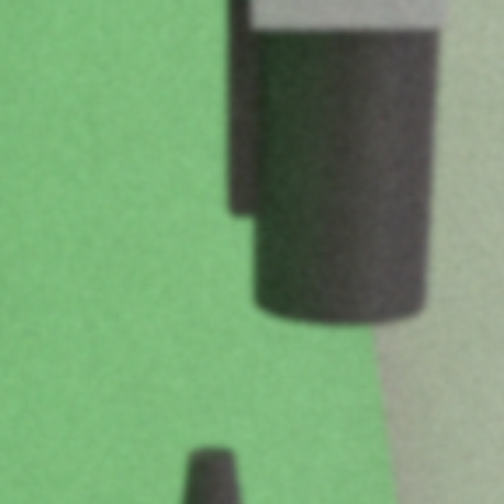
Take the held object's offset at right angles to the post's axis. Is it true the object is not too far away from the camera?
No

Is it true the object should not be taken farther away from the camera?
Yes

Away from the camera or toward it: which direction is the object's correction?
Toward the camera.

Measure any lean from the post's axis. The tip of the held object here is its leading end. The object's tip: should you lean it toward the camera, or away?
toward

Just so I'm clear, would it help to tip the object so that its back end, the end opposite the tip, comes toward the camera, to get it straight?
No

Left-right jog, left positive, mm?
10.4 mm
